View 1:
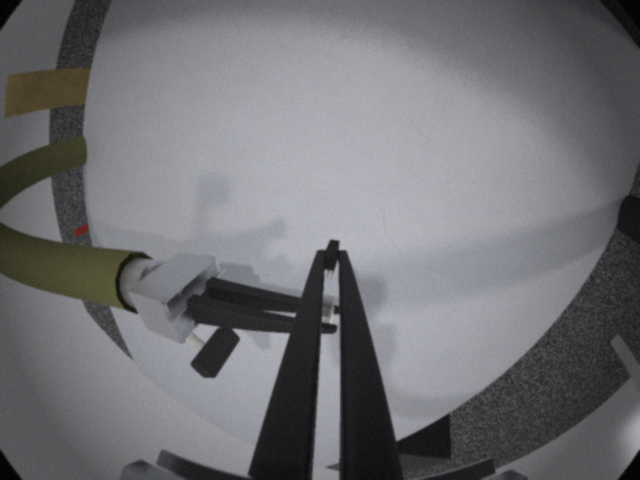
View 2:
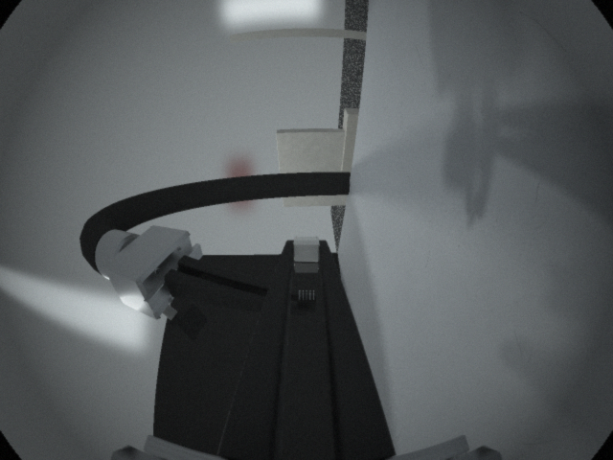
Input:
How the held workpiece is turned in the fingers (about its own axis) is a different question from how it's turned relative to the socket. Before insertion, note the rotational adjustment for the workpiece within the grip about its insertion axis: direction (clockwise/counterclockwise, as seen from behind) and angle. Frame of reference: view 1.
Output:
Counterclockwise, 10°

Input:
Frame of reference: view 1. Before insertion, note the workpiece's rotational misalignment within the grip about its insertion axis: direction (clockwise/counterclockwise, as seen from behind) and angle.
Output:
Clockwise, 10°

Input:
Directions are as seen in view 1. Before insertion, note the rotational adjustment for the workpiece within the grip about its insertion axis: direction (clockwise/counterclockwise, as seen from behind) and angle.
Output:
Counterclockwise, 10°
